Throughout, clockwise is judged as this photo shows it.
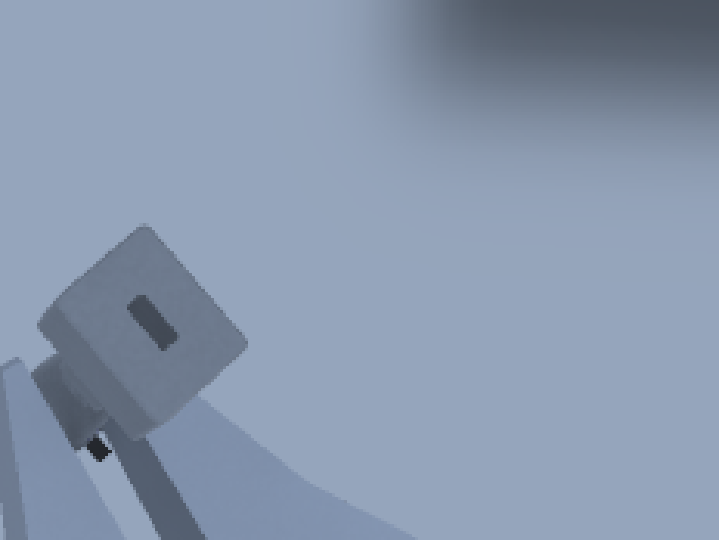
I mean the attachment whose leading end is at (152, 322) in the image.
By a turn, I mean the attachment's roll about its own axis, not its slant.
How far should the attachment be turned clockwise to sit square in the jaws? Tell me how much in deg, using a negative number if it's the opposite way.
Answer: 11
